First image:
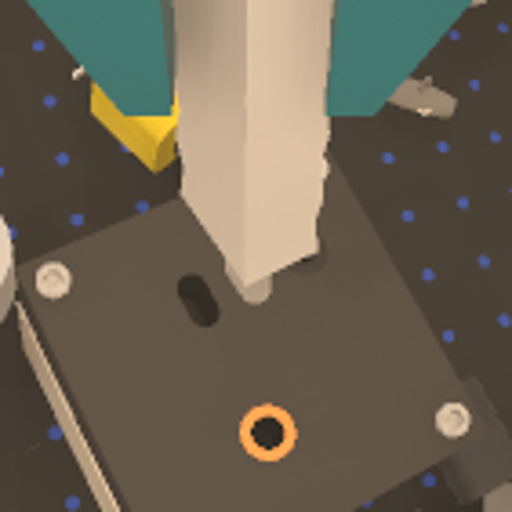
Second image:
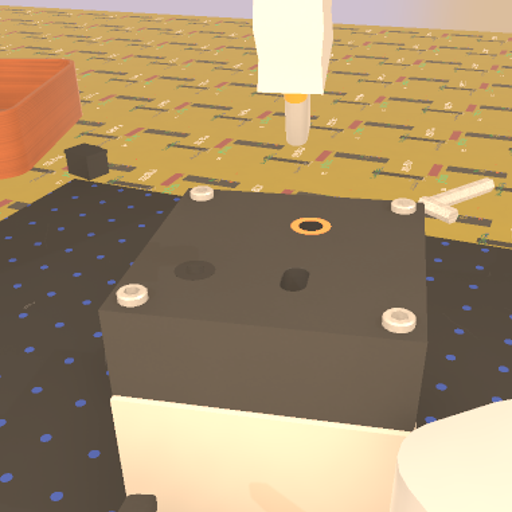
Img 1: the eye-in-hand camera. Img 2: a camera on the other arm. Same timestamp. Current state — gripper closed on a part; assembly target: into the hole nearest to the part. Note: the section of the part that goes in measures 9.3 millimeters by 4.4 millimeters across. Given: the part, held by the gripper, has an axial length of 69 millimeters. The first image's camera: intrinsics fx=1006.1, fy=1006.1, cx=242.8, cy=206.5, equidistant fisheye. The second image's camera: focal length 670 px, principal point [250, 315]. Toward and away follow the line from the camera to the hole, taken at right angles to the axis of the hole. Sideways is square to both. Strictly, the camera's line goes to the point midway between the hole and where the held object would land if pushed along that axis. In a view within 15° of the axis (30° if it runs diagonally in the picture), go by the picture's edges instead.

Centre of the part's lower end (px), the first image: [247, 281]
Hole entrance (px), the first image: [198, 300]
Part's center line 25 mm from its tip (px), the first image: [248, 177]
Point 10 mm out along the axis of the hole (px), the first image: [205, 284]
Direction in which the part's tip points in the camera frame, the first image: [0.00, 0.62, 0.78]
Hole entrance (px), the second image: [294, 278]
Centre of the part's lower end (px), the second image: [298, 132]
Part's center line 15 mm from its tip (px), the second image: [296, 65]
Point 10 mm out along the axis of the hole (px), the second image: [295, 237]
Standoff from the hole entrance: 30 mm
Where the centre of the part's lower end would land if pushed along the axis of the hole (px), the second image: [295, 264]
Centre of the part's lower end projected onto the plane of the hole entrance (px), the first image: [218, 330]
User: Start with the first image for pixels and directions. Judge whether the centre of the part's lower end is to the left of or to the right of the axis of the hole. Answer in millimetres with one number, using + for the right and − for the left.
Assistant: +6
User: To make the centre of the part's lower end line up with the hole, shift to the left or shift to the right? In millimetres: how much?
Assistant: Left, 6 mm
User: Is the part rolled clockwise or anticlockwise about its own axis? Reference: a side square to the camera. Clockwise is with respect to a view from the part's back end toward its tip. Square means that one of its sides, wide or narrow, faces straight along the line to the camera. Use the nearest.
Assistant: Anticlockwise
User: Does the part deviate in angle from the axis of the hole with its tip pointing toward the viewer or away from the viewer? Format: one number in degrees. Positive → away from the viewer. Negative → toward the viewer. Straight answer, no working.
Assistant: -11
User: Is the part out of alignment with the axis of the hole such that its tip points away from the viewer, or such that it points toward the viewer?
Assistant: Toward
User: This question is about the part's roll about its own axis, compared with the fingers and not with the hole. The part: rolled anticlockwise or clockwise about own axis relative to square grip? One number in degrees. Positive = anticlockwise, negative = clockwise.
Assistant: +30
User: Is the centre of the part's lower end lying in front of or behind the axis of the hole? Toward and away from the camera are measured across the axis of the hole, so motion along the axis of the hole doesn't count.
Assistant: In front
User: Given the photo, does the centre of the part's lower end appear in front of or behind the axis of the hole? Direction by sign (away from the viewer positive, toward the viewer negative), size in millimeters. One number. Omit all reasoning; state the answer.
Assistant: -3
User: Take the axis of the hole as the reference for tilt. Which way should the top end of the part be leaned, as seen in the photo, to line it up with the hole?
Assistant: Right
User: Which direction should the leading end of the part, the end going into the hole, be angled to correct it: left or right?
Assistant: left
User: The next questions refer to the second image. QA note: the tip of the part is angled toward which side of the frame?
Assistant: Right
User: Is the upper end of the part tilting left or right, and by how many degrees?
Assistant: Left, 2 degrees
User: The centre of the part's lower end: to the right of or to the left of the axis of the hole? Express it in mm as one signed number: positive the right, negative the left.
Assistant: 0
